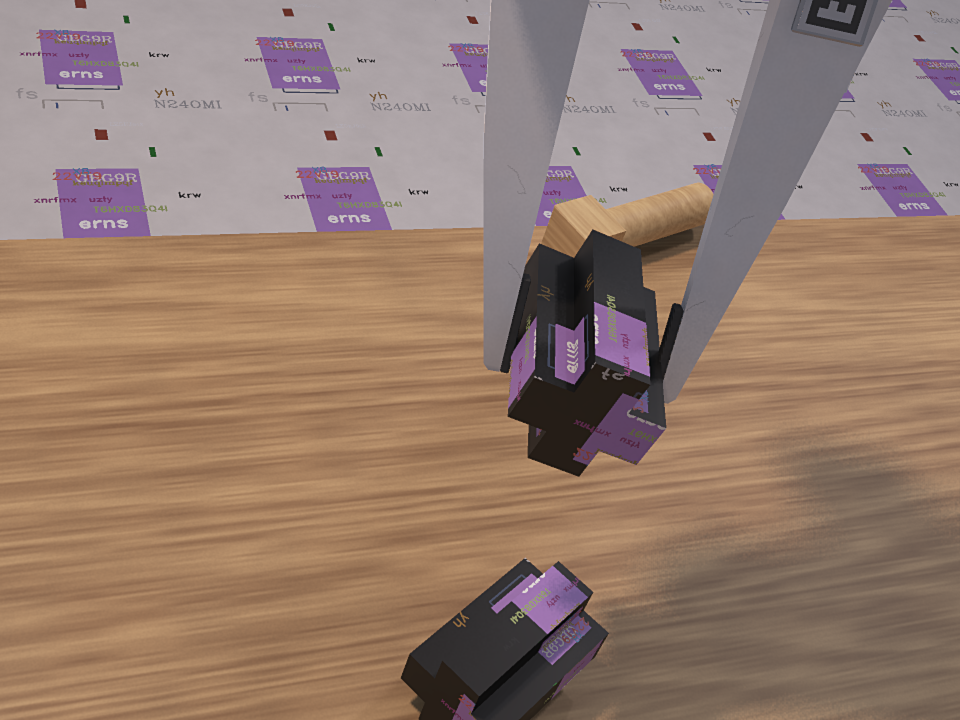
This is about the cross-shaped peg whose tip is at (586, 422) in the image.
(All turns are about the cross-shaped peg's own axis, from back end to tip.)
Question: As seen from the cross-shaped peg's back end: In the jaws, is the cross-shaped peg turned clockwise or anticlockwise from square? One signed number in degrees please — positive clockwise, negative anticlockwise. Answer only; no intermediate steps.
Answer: -13

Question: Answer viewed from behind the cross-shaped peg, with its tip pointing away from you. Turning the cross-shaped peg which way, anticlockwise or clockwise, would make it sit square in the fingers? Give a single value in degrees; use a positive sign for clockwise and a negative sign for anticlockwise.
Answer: +13

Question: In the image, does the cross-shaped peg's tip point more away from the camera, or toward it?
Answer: Toward

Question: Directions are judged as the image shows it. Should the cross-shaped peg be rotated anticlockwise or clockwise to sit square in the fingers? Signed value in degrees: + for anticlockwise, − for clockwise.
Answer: +13

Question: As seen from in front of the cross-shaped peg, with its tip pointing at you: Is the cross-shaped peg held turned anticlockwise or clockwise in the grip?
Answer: Clockwise
